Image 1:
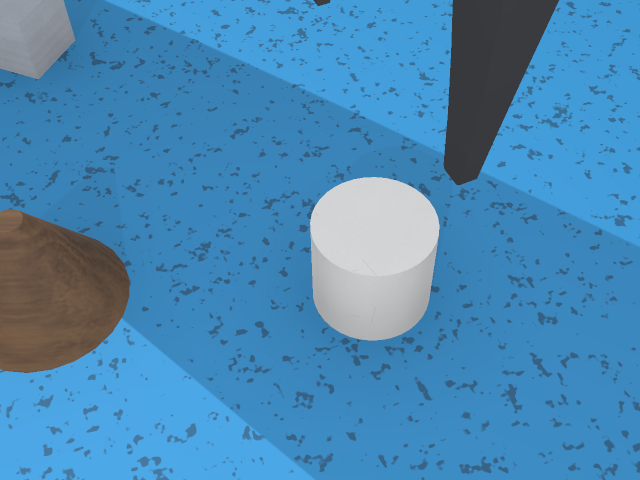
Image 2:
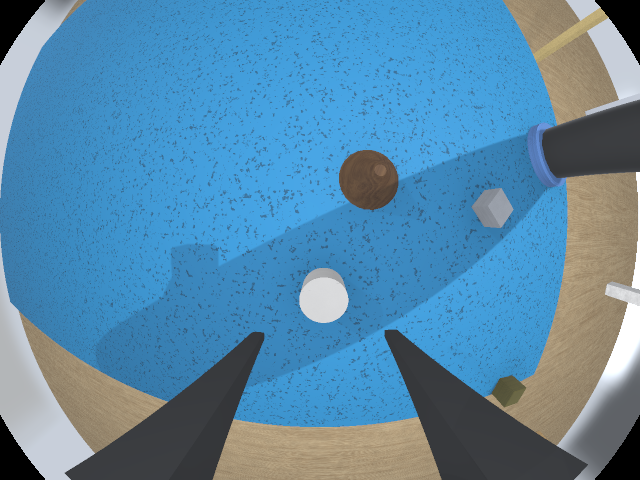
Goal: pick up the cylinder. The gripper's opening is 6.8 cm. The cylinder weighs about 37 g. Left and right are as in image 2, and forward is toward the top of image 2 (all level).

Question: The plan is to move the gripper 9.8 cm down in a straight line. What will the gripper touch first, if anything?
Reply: The table
